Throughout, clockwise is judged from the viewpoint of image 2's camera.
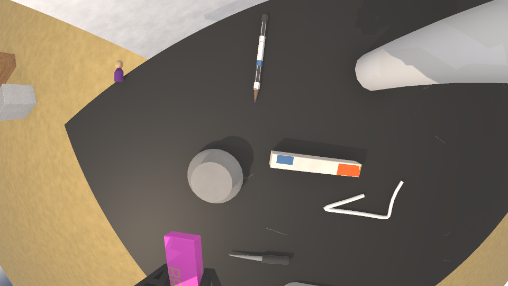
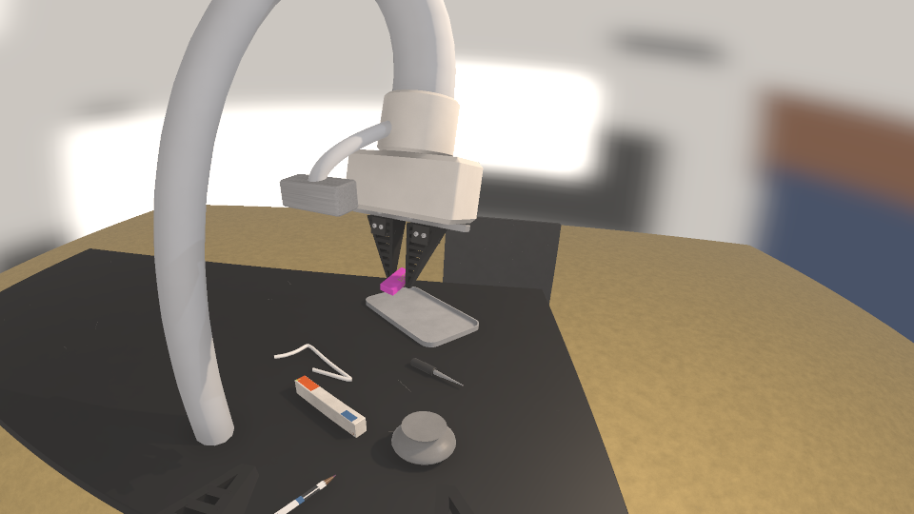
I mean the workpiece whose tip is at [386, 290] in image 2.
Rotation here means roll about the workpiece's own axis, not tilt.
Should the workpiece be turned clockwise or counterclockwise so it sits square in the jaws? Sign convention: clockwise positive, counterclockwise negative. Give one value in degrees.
-10

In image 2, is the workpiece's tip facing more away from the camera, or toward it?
Toward

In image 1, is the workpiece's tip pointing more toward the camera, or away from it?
Toward
